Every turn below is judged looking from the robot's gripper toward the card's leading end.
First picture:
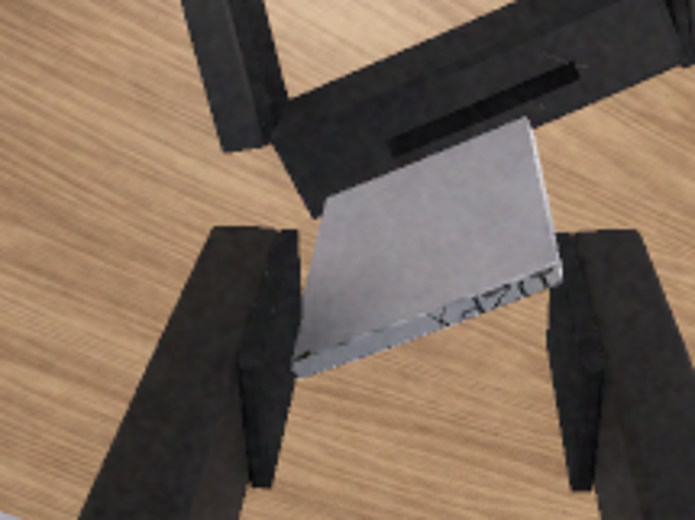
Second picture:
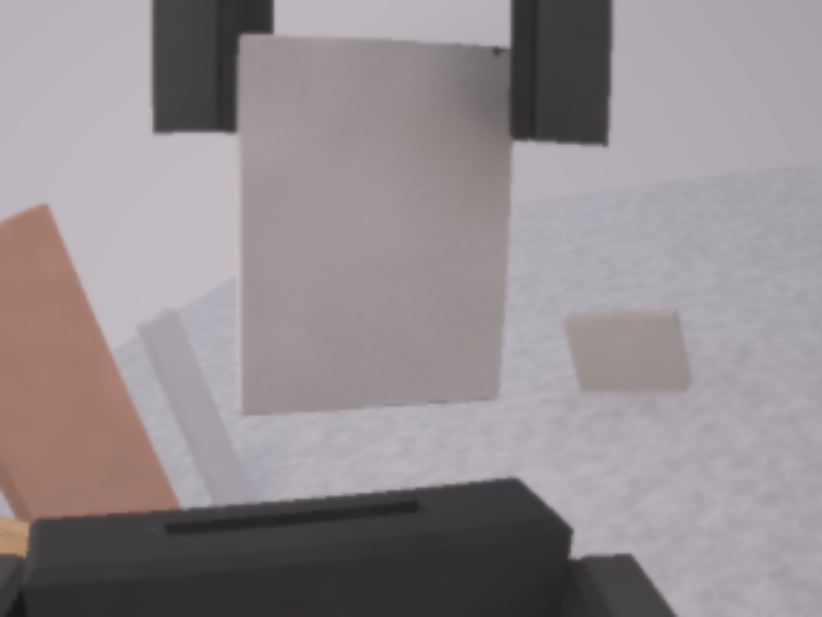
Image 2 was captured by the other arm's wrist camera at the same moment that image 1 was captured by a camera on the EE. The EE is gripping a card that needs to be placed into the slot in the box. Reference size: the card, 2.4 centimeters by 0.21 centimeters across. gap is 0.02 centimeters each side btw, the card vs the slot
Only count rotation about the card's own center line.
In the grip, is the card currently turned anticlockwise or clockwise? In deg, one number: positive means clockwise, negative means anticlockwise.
-24.8
